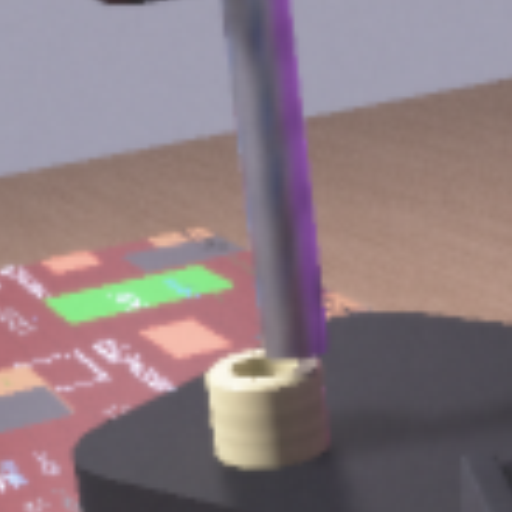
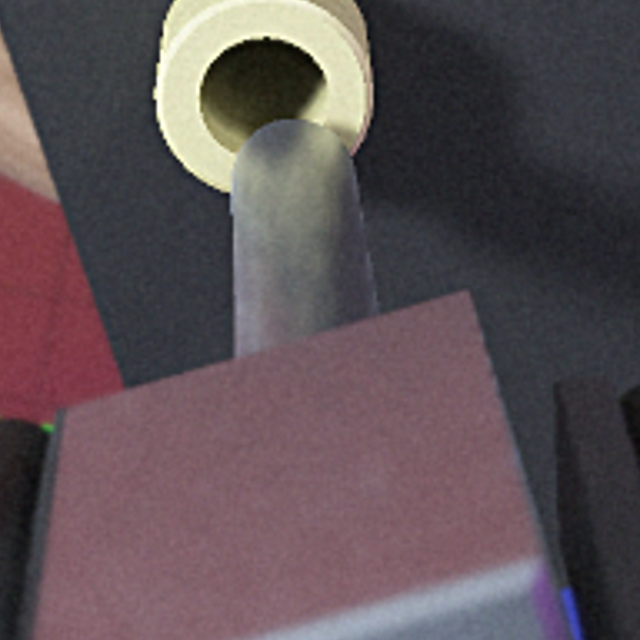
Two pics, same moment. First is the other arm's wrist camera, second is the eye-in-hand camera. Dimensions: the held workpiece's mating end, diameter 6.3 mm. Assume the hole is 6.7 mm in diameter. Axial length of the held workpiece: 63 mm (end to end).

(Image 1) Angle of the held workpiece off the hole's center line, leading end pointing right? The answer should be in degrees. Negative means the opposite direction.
0
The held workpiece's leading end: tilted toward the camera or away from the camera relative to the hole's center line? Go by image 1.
toward
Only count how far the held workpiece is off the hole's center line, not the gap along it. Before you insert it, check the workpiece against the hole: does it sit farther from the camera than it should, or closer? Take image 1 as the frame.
Closer
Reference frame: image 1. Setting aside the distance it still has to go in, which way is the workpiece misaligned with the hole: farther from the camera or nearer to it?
Nearer
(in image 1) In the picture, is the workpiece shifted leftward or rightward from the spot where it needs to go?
It's shifted rightward.
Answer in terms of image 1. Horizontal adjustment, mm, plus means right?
-3.2 mm
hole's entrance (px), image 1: (263, 366)
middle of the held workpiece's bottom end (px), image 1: (296, 351)
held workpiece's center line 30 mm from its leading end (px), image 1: (259, 35)
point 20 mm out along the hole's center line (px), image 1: (240, 164)
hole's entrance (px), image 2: (264, 99)
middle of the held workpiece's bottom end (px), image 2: (293, 177)
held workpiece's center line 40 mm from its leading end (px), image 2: (325, 513)
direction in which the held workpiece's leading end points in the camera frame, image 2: [-0.04, -0.26, 0.97]
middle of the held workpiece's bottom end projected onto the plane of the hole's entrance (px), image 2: (293, 165)
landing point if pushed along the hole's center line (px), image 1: (298, 369)
